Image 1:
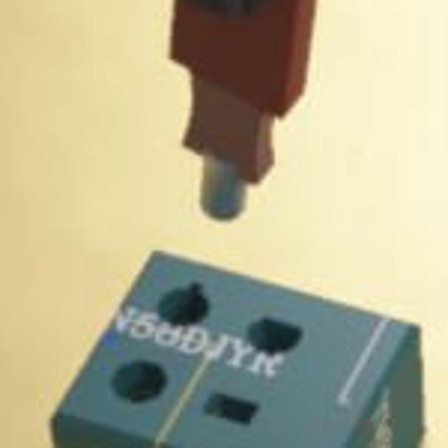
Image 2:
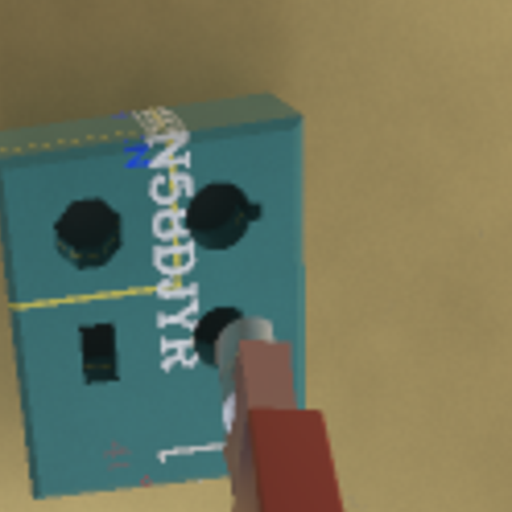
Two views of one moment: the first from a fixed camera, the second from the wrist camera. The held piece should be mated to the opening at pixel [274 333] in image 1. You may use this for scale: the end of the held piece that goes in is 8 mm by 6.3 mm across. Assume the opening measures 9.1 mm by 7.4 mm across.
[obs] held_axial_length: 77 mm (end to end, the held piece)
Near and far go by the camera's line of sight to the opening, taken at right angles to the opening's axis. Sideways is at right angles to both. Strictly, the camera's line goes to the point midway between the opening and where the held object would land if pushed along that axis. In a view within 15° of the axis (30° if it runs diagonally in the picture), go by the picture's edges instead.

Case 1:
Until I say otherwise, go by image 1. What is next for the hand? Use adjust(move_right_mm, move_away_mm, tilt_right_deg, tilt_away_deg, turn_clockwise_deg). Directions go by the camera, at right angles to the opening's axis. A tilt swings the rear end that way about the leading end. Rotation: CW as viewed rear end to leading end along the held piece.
adjust(6.7, -3.0, -7, 9, -8)
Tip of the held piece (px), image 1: [222, 203]
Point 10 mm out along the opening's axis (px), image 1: [270, 294]
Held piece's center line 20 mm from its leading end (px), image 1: [230, 132]
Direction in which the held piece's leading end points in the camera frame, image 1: [-0.11, 0.48, 0.87]
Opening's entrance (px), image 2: [222, 338]
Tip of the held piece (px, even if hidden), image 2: [248, 345]
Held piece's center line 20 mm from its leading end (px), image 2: [259, 425]
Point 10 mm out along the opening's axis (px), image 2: [232, 357]
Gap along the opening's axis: 0.0300 m
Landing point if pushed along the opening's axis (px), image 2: [217, 288]
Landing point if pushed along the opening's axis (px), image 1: [234, 324]
